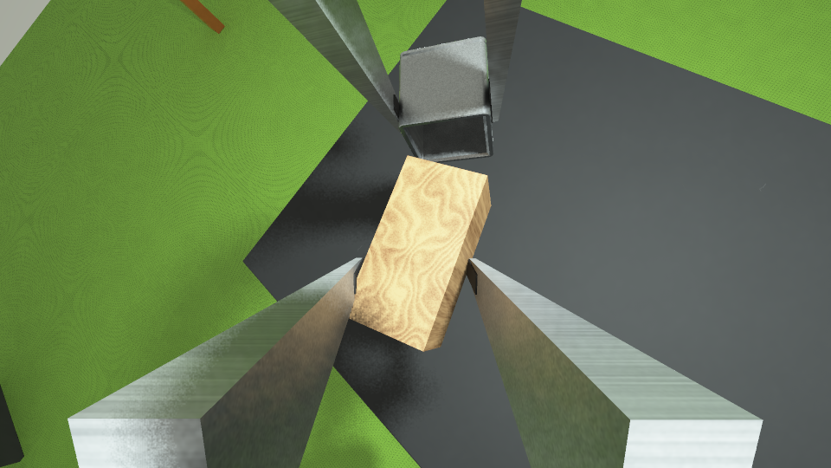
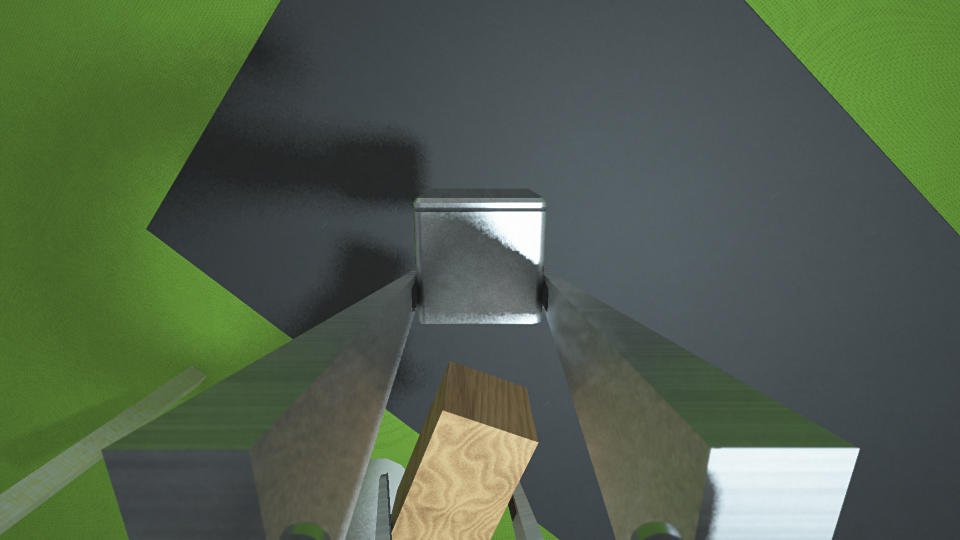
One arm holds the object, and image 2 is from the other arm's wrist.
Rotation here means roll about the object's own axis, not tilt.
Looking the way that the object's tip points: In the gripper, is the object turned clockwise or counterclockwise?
counterclockwise
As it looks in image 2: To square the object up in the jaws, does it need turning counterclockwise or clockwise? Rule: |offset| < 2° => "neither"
counterclockwise
